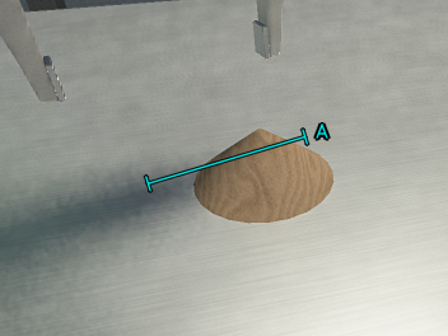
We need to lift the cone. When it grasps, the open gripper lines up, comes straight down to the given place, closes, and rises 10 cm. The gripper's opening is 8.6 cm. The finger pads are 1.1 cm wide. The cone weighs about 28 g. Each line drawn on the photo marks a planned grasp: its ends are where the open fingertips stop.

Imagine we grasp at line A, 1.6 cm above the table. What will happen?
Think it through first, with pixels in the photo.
Open fingertips: (148, 183) and (305, 136)
Way in: clear.
The fingers overlap it by 1.3 cm from their tips.
They meet a corner or a slope.
That's too steep for friction to hold.
Answer: It slips out of the fingers as they lift.
